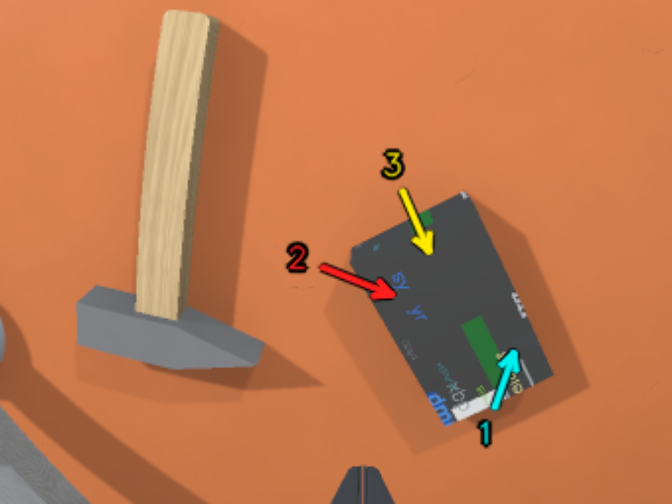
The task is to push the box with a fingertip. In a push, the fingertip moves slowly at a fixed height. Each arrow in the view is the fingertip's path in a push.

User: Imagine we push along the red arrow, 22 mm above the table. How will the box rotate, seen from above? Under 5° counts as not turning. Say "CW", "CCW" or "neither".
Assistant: CW
